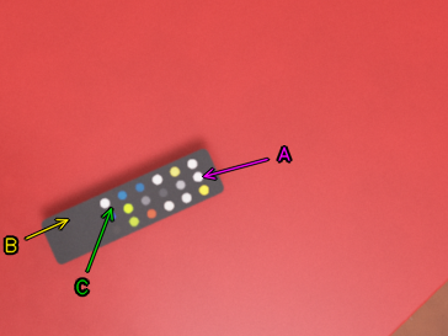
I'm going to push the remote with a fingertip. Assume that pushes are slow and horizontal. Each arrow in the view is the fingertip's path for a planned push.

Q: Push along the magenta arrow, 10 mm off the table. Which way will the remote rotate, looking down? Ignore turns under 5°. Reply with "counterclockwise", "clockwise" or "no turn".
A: no turn
